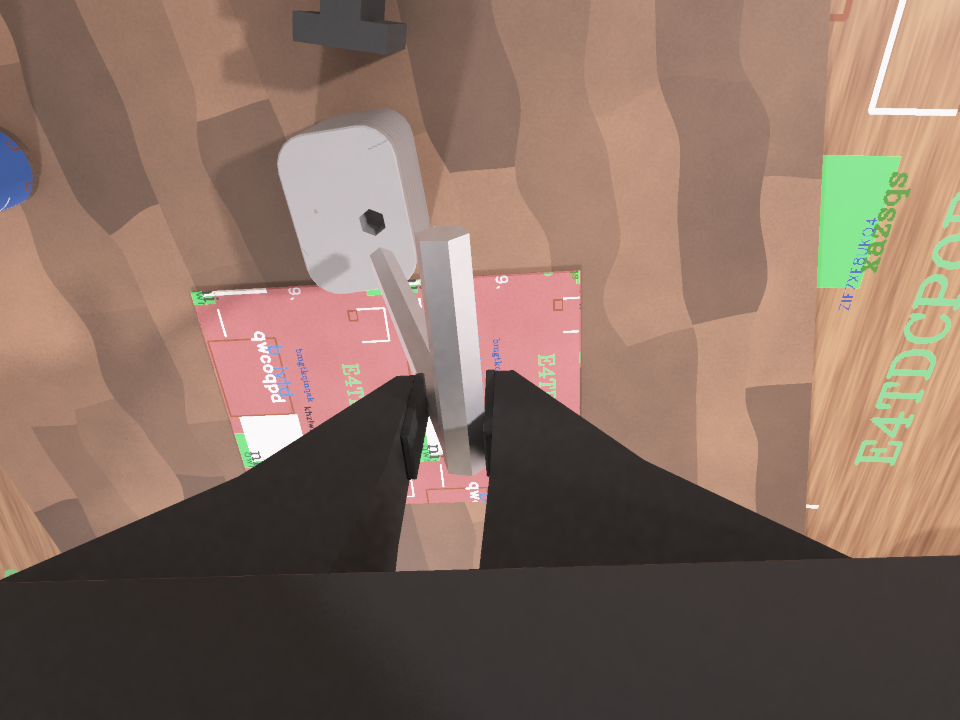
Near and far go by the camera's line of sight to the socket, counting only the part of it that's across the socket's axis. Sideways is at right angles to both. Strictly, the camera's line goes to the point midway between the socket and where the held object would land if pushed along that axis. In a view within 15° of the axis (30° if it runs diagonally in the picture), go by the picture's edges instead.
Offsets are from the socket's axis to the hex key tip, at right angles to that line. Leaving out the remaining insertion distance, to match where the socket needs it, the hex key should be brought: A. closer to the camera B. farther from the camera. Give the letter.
A
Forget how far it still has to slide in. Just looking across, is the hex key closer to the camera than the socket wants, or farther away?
farther away
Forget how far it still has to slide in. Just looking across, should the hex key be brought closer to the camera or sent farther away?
closer
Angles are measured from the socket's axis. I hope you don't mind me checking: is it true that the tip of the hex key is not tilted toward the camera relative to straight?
Yes
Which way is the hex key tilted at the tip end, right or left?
Left
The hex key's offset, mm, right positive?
6.4 mm
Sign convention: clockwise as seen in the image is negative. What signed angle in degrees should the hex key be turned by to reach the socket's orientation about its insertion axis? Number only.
4.4
